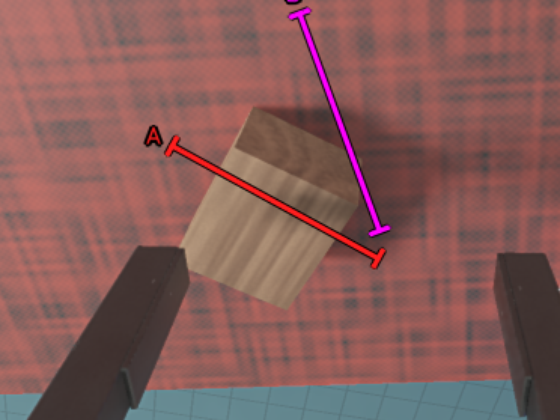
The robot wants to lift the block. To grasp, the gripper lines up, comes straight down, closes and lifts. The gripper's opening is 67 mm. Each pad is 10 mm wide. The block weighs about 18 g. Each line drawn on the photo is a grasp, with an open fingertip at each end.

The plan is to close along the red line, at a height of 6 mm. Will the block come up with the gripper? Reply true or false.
true
